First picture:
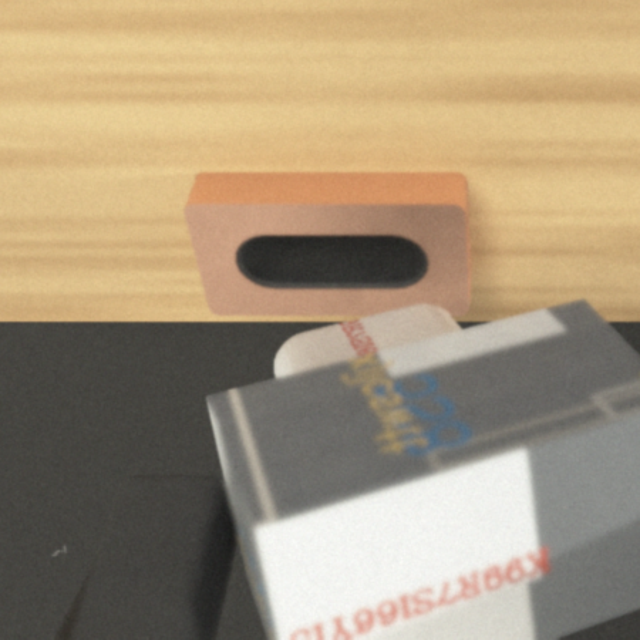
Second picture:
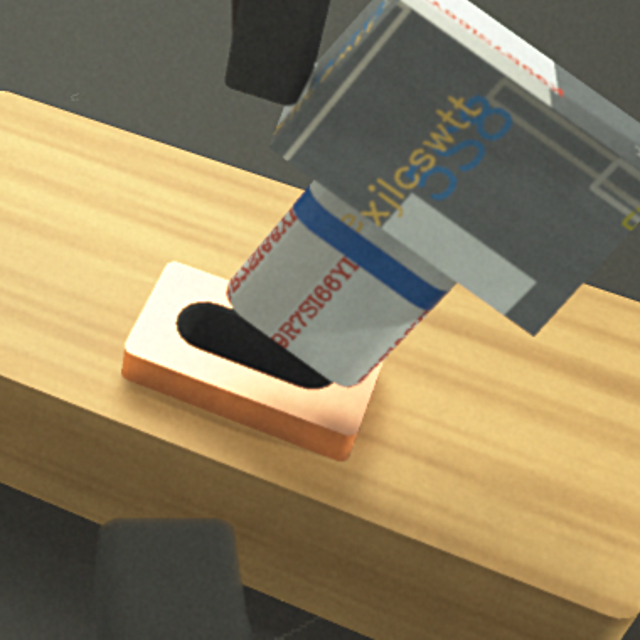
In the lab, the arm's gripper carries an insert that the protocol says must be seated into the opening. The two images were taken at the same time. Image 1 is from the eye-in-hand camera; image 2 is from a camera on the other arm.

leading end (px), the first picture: [364, 344]
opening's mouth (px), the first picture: [332, 262]
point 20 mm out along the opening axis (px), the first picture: [303, 407]
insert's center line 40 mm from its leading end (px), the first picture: [493, 555]
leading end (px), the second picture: [290, 336]
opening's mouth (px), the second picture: [257, 344]
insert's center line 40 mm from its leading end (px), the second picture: [526, 74]
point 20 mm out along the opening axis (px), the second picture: [284, 233]
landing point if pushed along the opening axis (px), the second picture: [278, 380]
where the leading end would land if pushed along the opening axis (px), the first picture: [372, 289]
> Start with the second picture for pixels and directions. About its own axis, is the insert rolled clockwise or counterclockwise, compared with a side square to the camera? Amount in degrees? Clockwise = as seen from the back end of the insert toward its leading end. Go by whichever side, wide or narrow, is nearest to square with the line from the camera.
counterclockwise, 13 deg
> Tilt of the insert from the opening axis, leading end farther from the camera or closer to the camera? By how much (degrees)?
closer, 20 deg
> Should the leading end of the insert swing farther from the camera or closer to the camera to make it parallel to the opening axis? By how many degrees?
farther, 20 deg
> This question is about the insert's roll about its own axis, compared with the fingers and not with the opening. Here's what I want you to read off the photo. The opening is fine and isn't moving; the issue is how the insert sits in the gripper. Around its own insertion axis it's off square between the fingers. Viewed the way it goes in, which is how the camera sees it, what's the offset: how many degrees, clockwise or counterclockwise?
6 degrees counterclockwise
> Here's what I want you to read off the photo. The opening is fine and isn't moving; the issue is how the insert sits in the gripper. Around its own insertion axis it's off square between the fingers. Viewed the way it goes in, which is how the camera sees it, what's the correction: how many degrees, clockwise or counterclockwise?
6 degrees clockwise
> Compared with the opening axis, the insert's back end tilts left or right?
right
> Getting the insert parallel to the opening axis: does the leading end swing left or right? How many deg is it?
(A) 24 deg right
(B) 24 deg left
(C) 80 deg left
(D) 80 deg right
A
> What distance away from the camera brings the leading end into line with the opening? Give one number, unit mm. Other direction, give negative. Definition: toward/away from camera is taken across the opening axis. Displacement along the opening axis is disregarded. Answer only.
4.5
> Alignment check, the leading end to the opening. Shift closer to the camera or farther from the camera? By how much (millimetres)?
farther, 4.5 mm
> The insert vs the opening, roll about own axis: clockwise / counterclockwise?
counterclockwise
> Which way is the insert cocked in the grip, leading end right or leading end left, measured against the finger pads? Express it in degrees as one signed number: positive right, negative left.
-21
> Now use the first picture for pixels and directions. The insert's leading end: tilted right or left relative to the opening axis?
left
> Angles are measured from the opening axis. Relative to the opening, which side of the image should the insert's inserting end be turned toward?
Right
